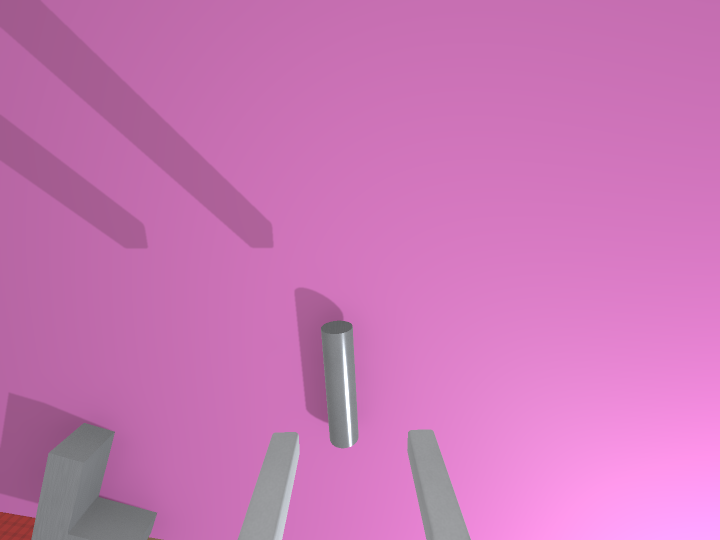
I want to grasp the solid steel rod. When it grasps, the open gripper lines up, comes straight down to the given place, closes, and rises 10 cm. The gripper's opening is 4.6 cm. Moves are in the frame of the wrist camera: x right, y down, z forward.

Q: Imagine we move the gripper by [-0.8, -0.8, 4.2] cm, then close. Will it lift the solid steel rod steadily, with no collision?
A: No

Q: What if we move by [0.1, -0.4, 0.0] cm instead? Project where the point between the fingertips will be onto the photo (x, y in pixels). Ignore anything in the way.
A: [355, 432]

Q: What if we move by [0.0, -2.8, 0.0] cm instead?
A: [353, 376]

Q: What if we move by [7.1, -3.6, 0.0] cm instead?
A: [520, 356]

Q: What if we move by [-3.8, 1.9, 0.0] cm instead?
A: [265, 485]
